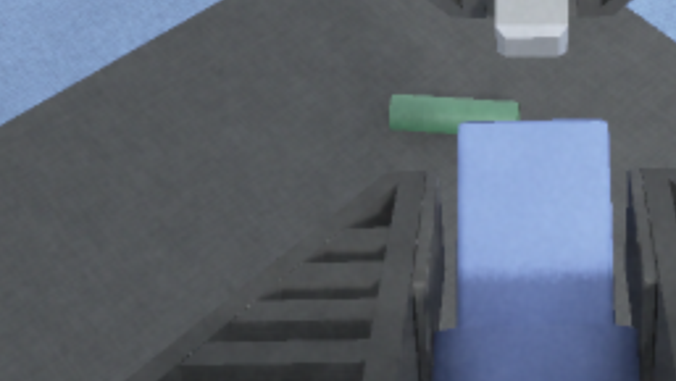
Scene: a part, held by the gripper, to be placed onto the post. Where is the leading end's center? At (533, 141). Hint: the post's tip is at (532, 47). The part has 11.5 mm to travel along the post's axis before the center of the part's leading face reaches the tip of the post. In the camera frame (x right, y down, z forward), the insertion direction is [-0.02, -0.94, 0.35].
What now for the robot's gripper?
It's lined up and straight, so slide it straight on.

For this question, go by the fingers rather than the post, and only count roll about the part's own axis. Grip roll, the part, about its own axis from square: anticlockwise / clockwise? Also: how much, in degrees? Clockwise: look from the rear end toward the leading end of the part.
0°

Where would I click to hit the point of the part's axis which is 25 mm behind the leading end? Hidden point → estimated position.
(536, 366)

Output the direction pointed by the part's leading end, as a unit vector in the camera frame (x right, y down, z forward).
[-0.02, -0.94, 0.35]

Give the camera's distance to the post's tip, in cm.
13.0 cm

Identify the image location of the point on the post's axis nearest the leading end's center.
(533, 141)

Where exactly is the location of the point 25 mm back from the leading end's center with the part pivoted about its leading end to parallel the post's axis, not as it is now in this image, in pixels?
(536, 366)

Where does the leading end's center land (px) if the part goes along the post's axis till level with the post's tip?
(532, 47)
